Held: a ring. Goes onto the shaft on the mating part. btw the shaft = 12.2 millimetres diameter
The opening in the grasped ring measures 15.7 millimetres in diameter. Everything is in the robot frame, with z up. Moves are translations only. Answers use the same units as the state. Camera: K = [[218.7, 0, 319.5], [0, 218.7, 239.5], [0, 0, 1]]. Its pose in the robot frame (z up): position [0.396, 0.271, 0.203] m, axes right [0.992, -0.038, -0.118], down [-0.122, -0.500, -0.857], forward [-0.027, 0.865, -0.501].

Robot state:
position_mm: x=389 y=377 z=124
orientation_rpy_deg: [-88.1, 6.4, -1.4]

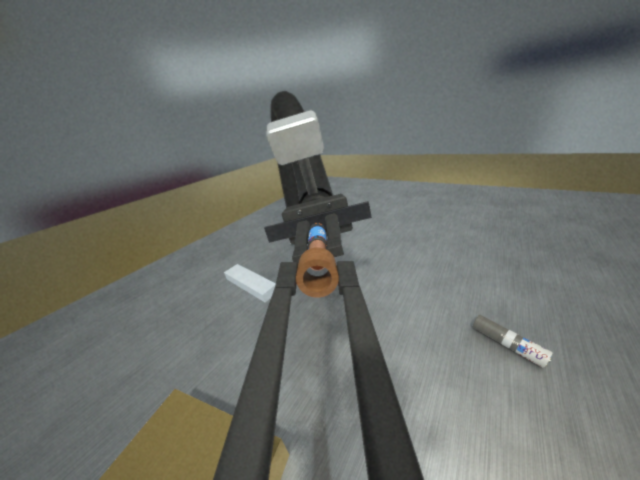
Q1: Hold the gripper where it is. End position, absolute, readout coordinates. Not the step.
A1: x=389 y=377 z=124

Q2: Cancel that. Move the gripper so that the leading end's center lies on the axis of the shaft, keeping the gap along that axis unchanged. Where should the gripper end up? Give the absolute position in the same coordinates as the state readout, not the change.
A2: x=389 y=377 z=125
